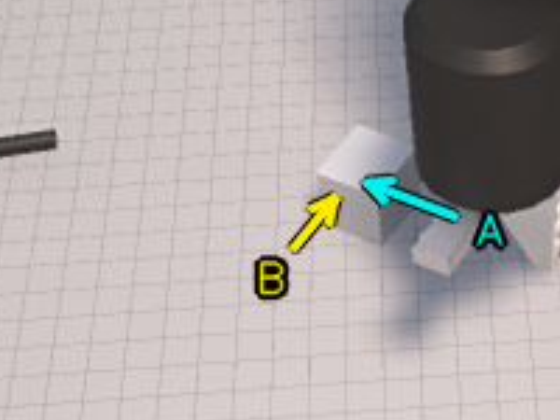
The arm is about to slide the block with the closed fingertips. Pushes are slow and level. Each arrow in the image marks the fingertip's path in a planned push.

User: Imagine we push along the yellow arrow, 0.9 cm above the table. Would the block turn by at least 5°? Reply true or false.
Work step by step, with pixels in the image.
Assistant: The push goes from (294, 247) to (334, 198).
In the image, it goes mostly up.
The center of mass is at (369, 185).
The push's line passes left of the center of mass.
Pushing up, left of the center of mass, turns it clockwise.
Answer: true
